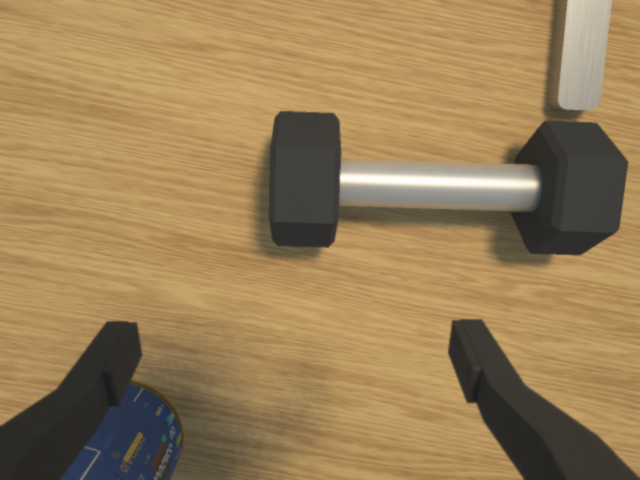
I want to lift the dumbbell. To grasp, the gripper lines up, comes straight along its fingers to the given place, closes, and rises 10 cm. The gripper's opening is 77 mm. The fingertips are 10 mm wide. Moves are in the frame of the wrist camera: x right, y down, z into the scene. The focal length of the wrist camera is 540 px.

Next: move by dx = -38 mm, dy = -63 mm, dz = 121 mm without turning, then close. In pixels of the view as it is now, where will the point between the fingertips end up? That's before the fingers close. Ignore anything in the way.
(226, 159)

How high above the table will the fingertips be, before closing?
45 mm

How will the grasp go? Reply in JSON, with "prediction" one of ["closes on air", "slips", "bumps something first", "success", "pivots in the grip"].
{"prediction": "bumps something first"}

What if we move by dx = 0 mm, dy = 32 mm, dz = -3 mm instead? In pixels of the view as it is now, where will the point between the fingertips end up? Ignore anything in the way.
(295, 468)

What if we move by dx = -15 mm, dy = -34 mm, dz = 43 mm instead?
(256, 208)
